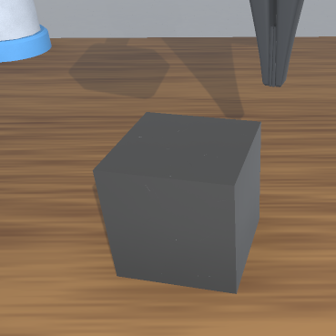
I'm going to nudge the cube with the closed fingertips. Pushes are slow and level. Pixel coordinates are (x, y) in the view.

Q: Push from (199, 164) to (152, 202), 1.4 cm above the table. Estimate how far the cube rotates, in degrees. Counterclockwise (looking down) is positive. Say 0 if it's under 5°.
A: 25
